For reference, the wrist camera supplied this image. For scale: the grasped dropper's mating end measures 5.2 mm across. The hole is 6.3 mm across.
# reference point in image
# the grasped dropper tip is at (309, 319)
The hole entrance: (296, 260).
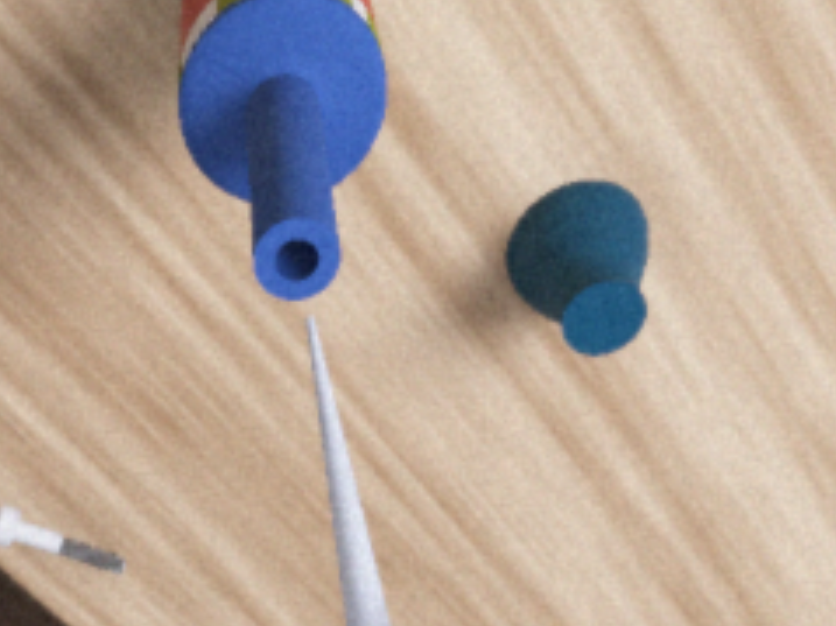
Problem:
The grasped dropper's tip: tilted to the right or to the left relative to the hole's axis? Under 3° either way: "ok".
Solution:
left

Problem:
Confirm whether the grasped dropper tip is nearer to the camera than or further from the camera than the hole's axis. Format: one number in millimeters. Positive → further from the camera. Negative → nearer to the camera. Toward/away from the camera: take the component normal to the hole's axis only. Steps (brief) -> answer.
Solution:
Tip at (309, 319), hole at (296, 260)
Gap along the axis ≈ 23.7 mm
Pushed straight in, it lands at (300, 234)
Its miss has a component of 25.3 px nearer to the camera
Scale that way ≈ 6.69 px/mm
Offset = 25.3 / 6.69 = 3.8 mm
Answer: -3.8

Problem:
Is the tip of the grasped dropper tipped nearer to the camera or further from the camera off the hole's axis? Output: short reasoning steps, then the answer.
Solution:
If it were straight, the grasped dropper would be seen about 29° from end-on
It's seen about 48° from end-on
Its rear end leans 48 - 29 = 19° further from the camera, so its tip points nearer to the camera
Answer: nearer

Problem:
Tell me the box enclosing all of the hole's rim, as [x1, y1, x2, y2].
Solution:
[274, 239, 319, 281]
